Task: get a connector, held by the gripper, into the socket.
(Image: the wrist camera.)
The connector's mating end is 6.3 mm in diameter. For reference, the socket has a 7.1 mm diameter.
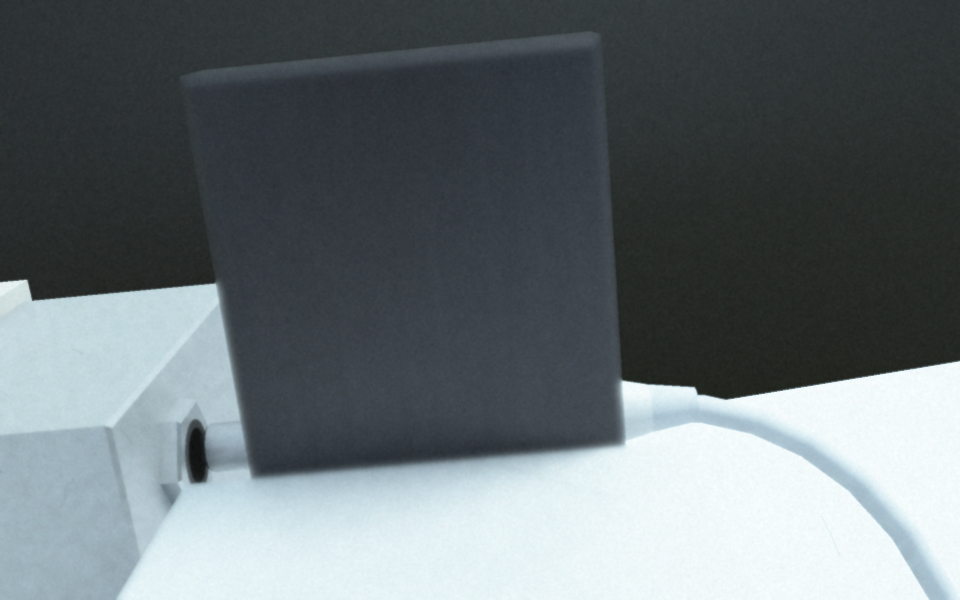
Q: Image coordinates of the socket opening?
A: (197, 455)
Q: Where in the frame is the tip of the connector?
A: (205, 448)
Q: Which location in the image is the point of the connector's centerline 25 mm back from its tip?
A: (396, 431)
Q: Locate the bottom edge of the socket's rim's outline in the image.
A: (198, 483)
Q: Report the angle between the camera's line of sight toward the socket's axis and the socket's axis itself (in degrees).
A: 72.0
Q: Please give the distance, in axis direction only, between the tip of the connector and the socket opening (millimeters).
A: 0.2
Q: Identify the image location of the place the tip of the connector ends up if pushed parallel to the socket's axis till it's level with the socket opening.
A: (204, 448)
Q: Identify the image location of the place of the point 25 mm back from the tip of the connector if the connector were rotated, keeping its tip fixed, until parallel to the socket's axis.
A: (396, 431)
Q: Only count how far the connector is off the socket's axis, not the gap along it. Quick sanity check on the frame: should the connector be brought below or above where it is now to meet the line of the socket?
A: Below
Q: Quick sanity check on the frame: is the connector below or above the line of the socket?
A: Above
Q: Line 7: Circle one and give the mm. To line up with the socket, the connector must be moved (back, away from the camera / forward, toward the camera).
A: Forward, toward the camera, 3.0 mm
